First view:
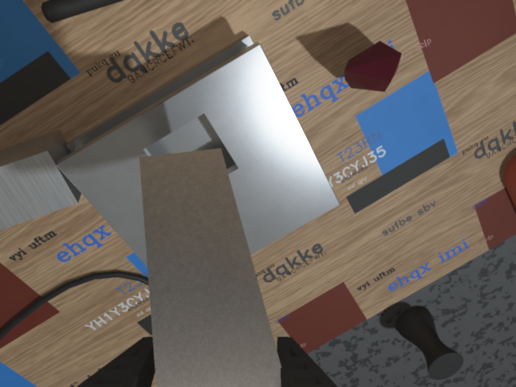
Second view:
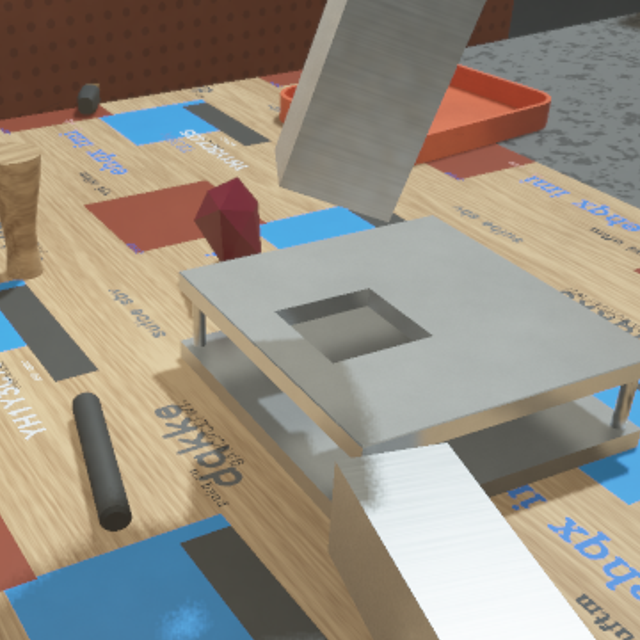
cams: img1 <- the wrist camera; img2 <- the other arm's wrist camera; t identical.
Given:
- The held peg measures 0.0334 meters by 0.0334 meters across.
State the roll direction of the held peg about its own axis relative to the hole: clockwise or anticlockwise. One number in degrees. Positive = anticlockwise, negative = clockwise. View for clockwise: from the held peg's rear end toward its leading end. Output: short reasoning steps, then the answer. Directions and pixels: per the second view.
Across its leading end, its midline runs from x=276, y=167 to x=381, y=201
Matched to the hole, that would run from x=283, y=177 to x=373, y=191
So it's rolled about 27° clockwise
Answer: -27

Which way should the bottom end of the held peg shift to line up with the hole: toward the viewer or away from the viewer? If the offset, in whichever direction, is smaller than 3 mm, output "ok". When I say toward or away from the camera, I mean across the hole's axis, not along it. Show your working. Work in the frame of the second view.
The second view: leading end at x=329, y=184, hole at x=352, y=323
The first view: leading end at x=183, y=181, hole at x=192, y=159
Let g be the gap along the axis, d the offset away from the second view's camera, and s the offset to the right in the second view
s ≈ -10.2 mm
In the second view it looks 40.1 mm out along the axis: 0.88 g + 0.48 d + 0.01 s = 40.1
In the first view it looks -5.6 mm across the axis (right is positive): 0.98 d - 0.2 s = -5.6
Solving: g = 49.9 mm, d = -7.8 mm
Answer: away

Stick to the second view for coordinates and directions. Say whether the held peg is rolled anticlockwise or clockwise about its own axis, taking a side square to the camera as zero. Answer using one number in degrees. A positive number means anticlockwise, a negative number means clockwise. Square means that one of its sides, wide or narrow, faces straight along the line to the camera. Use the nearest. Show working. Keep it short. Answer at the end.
Across its leading end, its midline runs from x=276, y=167 to x=381, y=201
Square to the camera, that would run from x=277, y=164 to x=381, y=205
So it's rolled about 12° anticlockwise
Answer: +12

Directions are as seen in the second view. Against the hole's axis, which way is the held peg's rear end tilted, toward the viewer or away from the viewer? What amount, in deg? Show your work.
If it were straight, the held peg would be seen about 69° from end-on
It's seen about 74° from end-on
Its rear end leans 74 - 69 = 5° away from the viewer, so its leading end points toward the viewer
Answer: away, 5°

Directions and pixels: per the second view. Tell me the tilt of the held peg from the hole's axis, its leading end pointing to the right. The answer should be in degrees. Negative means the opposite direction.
-18

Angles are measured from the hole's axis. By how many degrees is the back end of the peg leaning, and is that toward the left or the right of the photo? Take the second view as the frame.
18°, toward the right.
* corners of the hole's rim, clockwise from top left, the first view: x=143, y=149, x=204, y=113, x=238, y=168, x=181, y=201
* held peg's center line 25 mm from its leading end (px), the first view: x=190, y=224
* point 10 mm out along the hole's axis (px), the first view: x=193, y=166
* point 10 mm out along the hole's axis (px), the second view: x=354, y=296
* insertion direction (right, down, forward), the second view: [0.01, 0.79, 0.61]
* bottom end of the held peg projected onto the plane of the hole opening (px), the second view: x=320, y=333
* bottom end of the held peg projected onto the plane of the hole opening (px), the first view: x=178, y=141

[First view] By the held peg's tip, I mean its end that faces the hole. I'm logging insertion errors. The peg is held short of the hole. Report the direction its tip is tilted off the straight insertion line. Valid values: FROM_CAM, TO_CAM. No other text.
TO_CAM

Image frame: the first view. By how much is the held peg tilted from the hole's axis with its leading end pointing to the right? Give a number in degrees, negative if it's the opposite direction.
-1

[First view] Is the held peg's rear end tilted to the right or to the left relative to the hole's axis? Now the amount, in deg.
right, 1°
